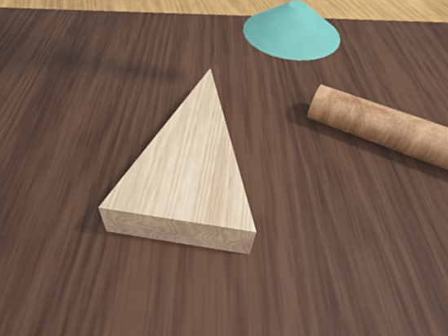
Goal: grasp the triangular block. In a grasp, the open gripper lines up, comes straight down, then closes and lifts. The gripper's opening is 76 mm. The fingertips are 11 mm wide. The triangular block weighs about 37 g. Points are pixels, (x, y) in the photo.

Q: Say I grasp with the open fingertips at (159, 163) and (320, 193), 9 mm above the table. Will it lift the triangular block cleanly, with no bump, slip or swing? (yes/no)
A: no
